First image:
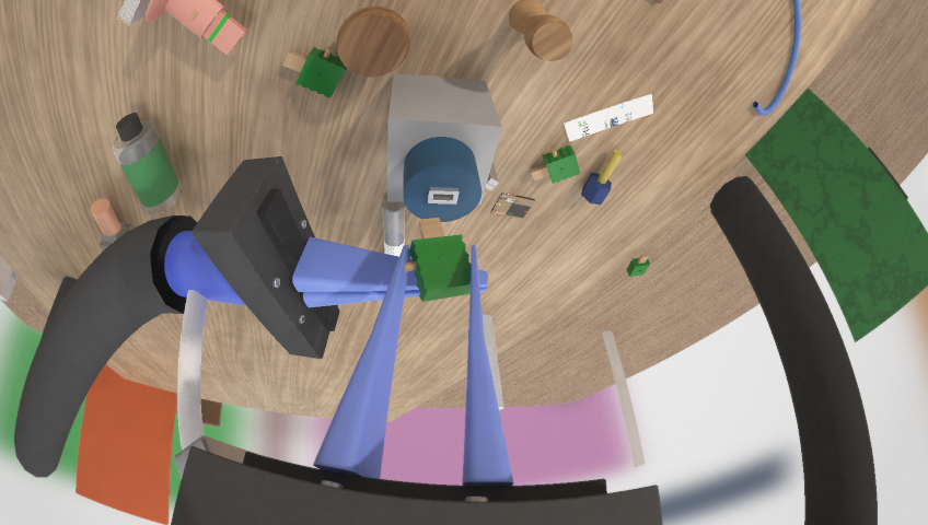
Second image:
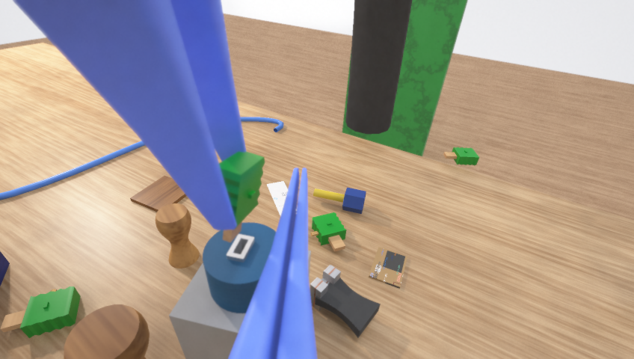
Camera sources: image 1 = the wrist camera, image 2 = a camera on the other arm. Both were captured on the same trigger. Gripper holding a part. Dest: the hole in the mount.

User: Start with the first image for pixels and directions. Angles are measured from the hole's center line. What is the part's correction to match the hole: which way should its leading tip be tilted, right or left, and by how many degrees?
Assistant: Right, 10 degrees
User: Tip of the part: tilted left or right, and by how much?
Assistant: Left by 10°
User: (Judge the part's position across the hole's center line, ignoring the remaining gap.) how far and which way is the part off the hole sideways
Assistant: 7.7 mm left
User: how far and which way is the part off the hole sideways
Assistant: 7.7 mm left
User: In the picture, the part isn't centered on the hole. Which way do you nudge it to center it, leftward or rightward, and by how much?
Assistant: Rightward, 7.7 mm
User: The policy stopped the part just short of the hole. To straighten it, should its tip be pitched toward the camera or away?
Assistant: Its tip should be pitched away from the camera.
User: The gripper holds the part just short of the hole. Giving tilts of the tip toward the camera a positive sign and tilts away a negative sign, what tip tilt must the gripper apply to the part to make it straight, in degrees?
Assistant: -9°
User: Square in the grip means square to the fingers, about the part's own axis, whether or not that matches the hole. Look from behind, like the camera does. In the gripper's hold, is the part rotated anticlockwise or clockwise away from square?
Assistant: It's rotated clockwise by 17 degrees.
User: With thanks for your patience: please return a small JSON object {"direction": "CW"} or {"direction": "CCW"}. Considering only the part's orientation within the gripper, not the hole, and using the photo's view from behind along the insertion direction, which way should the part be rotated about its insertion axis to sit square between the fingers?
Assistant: {"direction": "CCW"}
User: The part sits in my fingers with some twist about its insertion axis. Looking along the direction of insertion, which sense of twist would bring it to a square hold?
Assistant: Counterclockwise
